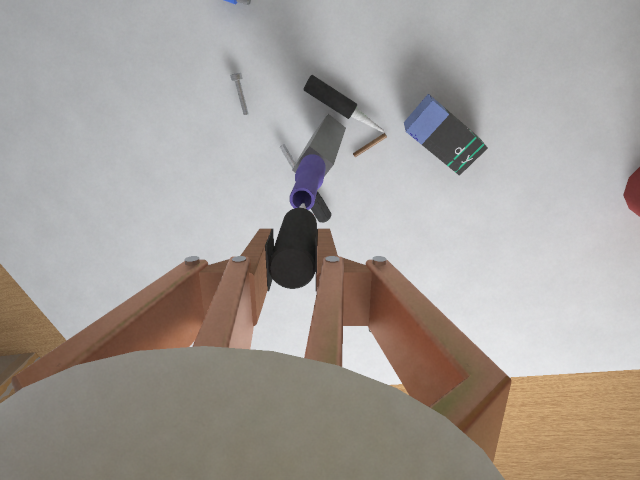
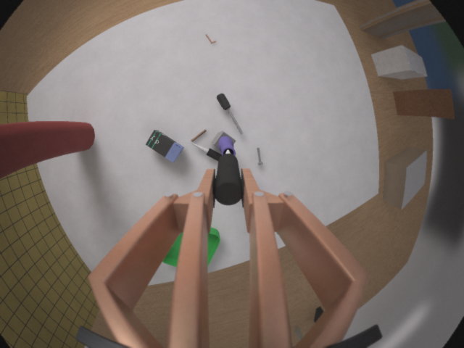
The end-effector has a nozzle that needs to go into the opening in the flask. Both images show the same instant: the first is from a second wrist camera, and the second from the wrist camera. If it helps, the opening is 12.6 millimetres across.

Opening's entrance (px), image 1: (301, 199)
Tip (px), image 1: (303, 204)
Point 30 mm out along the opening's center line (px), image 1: (296, 216)
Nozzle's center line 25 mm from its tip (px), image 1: (301, 215)
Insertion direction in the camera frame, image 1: [0.06, -0.42, 0.91]
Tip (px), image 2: (228, 150)
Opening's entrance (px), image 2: (228, 153)
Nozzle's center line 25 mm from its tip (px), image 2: (228, 157)
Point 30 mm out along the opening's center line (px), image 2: (230, 159)
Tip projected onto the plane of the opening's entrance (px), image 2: (228, 150)
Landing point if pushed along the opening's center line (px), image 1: (303, 204)
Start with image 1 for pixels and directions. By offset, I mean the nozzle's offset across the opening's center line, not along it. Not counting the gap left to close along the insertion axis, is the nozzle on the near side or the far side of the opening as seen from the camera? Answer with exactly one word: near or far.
far
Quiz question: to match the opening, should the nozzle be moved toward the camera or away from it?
Toward it
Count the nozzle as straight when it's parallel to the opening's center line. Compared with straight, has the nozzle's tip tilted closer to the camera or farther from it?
Farther from the camera.
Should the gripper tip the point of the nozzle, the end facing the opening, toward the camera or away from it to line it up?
Toward the camera
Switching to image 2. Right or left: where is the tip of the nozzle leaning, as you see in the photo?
right
